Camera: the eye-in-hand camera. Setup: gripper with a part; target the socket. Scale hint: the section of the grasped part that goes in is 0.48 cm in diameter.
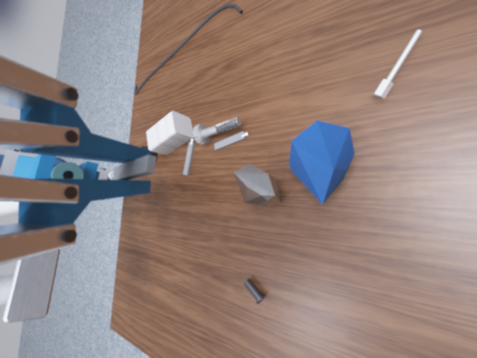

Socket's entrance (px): (68, 175)
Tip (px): (112, 175)
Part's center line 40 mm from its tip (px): (143, 166)
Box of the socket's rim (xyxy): [63, 170, 74, 179]
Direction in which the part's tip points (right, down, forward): [-0.72, 0.10, 0.68]
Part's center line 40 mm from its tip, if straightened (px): (137, 171)
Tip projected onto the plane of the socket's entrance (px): (103, 177)
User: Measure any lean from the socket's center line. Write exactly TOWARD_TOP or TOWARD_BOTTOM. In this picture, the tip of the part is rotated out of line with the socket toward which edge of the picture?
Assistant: TOWARD_BOTTOM
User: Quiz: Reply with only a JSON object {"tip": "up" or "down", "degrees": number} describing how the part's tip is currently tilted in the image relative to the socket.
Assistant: {"tip": "down", "degrees": 3}
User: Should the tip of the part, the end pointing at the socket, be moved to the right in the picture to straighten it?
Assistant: Yes
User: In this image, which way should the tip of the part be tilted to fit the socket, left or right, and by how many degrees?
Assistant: Right, 4 degrees
